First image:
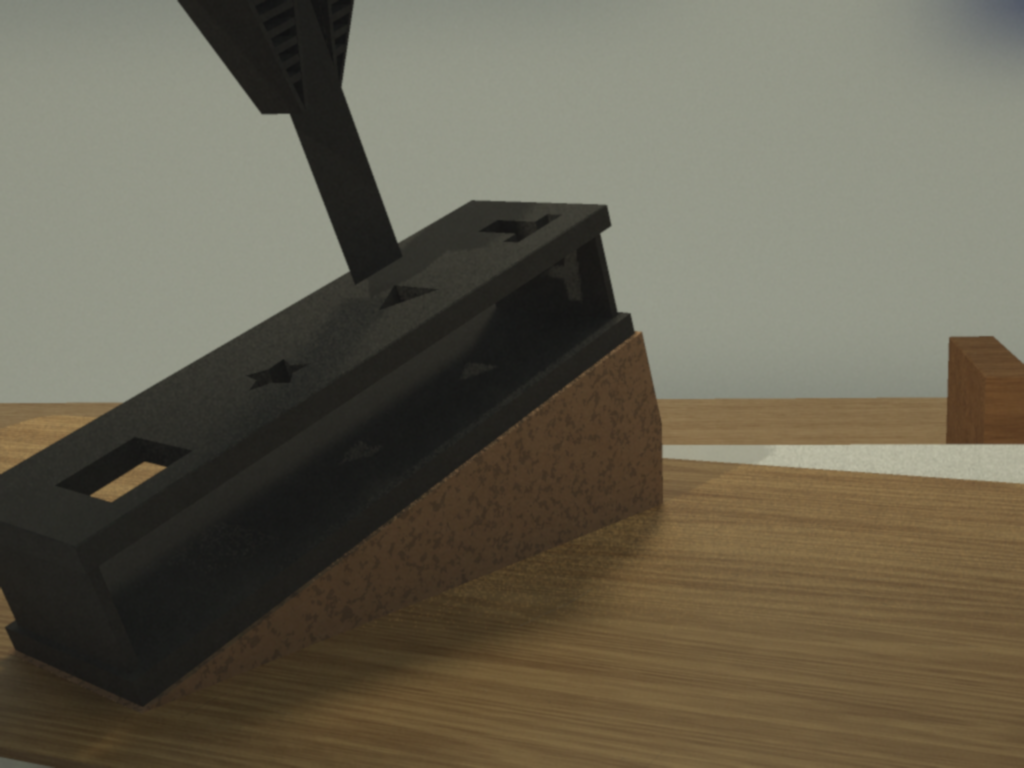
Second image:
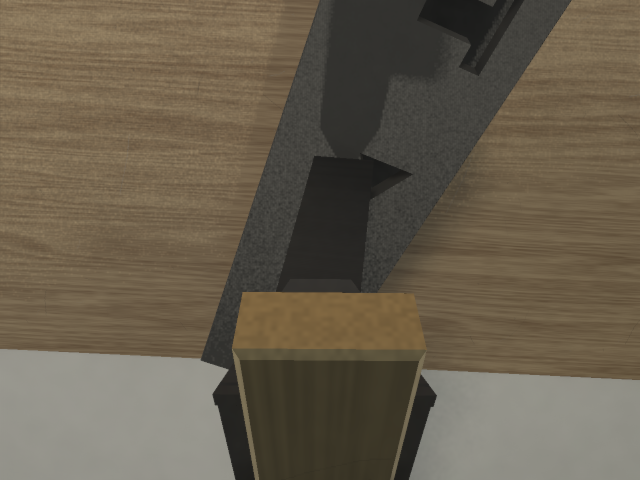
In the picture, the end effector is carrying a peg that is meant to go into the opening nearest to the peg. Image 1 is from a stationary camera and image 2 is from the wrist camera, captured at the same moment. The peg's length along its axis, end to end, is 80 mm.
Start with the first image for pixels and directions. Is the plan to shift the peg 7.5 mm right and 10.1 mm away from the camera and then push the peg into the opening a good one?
No. That move goes the wrong way. Swing the peg's tail end 4° right and 3° away from the camera, pivoting on its leading end. Turn it 20° clockwise, as seen from its tail end. Shift the peg 7.5 mm right and 10.1 mm toward the camera. Then push it straight in.
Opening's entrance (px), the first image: (404, 294)
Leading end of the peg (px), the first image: (369, 268)
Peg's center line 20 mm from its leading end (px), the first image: (346, 206)
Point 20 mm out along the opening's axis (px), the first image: (385, 230)
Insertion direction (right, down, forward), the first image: [0.23, 0.88, 0.41]
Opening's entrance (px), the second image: (379, 177)
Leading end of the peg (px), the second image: (343, 172)
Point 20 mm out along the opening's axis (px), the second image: (379, 211)
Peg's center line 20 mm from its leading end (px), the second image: (335, 213)
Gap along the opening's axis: 7.3 mm
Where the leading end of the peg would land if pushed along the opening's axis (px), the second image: (344, 161)
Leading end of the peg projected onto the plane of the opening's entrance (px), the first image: (376, 290)
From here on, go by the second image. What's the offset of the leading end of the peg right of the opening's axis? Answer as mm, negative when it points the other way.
-11.6
